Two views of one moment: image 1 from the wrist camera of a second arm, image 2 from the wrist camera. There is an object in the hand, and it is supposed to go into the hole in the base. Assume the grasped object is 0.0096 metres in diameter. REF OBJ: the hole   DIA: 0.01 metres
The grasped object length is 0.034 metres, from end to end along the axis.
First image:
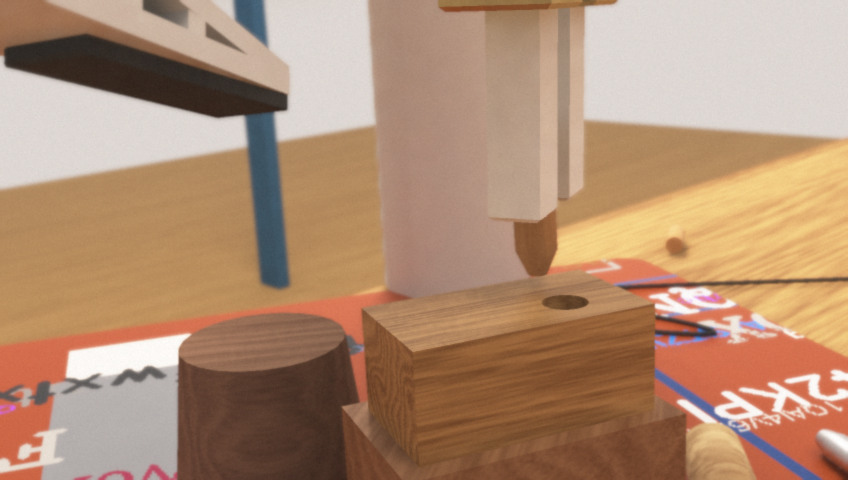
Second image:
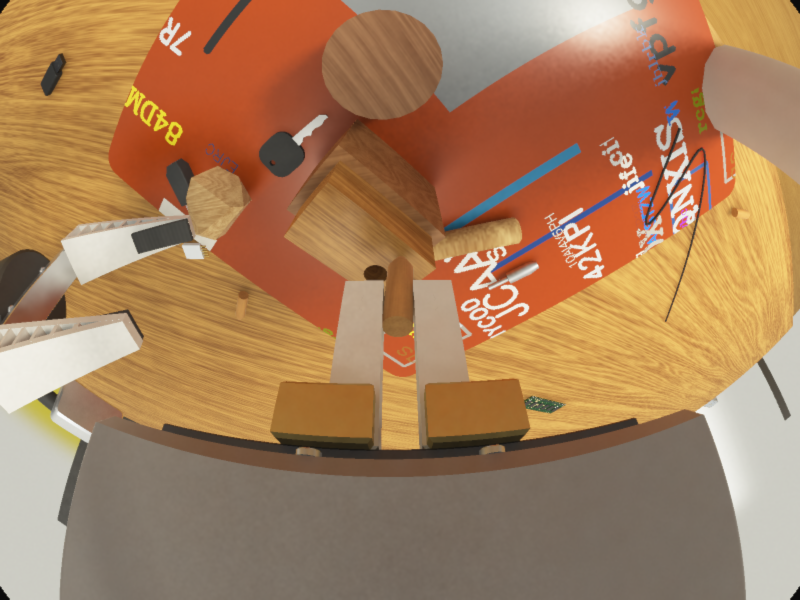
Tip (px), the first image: (537, 273)
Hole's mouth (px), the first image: (565, 302)
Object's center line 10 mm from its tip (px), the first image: (535, 230)
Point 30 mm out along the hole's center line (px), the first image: (562, 163)
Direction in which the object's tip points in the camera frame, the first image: [0.08, 0.96, 0.27]
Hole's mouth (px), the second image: (375, 274)
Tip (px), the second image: (400, 260)
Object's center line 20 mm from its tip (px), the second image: (399, 295)
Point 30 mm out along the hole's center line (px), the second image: (370, 330)
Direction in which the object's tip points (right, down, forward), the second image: [0.03, -0.68, 0.73]
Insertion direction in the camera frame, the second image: [0.01, -0.70, 0.72]
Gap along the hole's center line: 2.7 mm
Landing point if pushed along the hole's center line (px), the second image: (401, 256)
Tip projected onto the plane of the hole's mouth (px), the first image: (537, 284)
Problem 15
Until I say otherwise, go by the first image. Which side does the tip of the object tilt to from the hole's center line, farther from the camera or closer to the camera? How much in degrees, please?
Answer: 1.2 degrees farther
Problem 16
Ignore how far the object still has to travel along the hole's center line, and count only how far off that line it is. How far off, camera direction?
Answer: 12.6 mm too far from the camera.
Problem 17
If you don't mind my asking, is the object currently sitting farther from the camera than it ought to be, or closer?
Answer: farther
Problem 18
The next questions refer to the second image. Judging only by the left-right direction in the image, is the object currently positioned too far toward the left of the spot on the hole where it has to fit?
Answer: No
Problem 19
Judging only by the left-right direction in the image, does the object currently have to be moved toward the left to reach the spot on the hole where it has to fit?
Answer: Yes
